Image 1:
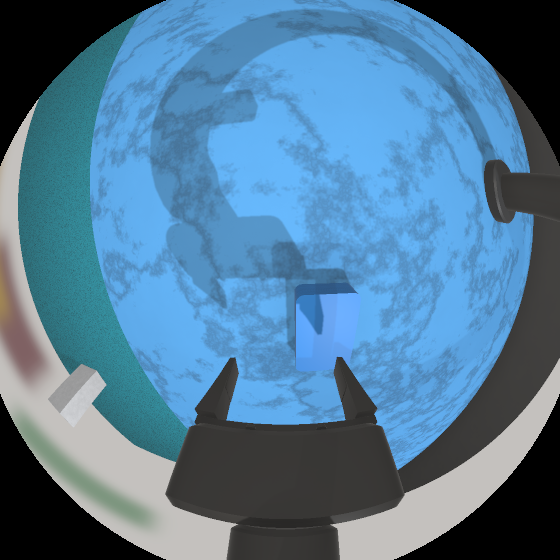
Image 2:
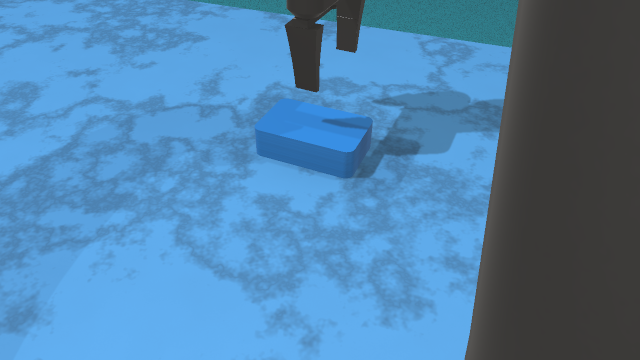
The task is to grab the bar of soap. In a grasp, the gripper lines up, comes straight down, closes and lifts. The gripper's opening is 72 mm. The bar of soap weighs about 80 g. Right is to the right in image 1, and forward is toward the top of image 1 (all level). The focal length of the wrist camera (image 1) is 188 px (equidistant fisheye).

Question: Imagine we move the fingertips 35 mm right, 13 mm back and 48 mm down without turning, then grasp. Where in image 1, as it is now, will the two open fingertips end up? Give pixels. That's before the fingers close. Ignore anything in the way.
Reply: (284, 342) and (355, 339)

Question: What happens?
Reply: It's held firmly, and lifts cleanly.

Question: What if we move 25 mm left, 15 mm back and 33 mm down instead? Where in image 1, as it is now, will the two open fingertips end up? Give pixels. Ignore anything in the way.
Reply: (220, 350) and (297, 352)

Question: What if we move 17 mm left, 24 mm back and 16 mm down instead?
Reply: (226, 370) and (307, 372)

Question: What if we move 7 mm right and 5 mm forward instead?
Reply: (245, 361) and (344, 359)
